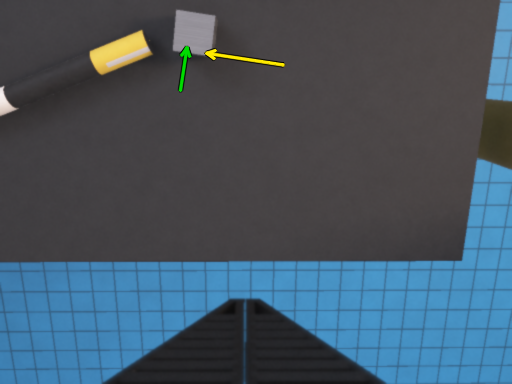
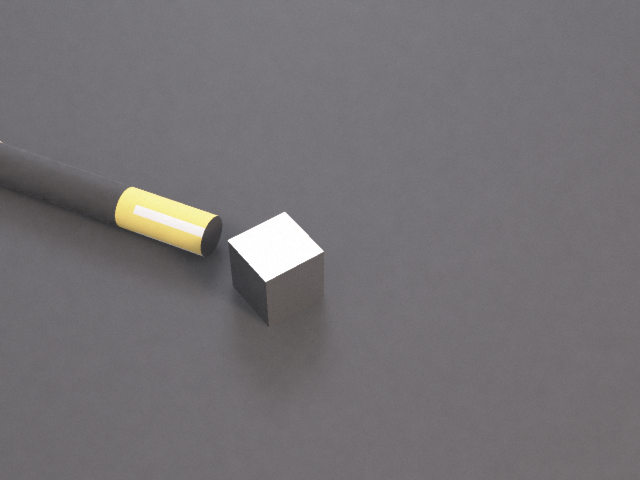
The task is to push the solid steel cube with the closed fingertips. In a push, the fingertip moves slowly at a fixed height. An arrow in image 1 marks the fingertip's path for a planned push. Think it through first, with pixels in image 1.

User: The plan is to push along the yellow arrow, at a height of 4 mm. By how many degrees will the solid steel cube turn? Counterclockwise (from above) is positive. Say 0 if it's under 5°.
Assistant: Center of mass: (196, 35)
Path: (283, 64) to (206, 53)
Looking along the push, its line passes 10 mm left of the center of mass.
Pushing on the left turns it clockwise.
Answer: -38
